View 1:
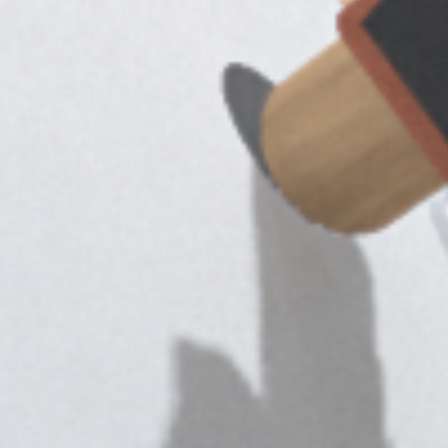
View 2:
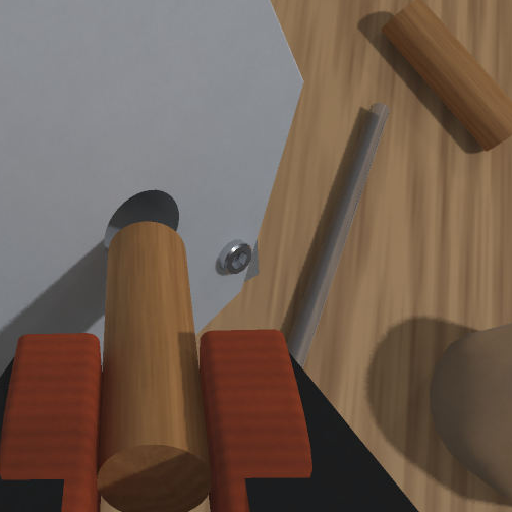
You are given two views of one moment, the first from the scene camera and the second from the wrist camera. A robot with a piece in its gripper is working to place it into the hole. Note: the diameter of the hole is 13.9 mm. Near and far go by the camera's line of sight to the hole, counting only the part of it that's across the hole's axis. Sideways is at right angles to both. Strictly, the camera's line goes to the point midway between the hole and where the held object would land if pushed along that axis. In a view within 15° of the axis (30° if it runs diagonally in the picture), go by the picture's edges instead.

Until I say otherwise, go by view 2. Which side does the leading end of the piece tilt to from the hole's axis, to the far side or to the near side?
far side
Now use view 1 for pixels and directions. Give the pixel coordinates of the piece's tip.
(338, 150)
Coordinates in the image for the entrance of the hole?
(288, 148)
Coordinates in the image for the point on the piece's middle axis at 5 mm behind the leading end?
(377, 122)
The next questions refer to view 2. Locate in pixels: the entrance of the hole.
(142, 230)
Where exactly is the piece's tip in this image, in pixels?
(146, 254)
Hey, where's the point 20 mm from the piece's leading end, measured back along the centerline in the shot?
(149, 343)
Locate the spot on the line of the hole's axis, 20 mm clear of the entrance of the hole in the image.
(221, 298)
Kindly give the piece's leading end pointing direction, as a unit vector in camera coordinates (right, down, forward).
[0.04, -0.53, 0.85]
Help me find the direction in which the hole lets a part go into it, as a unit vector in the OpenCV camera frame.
[-0.49, -0.43, 0.76]
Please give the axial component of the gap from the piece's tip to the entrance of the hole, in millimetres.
3.3
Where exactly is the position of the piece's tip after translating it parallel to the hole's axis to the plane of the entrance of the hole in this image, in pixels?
(135, 243)
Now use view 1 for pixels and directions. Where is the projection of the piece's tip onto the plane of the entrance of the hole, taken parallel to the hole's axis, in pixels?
(300, 178)
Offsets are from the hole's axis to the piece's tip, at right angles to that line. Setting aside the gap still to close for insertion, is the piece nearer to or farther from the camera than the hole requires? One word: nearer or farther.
nearer
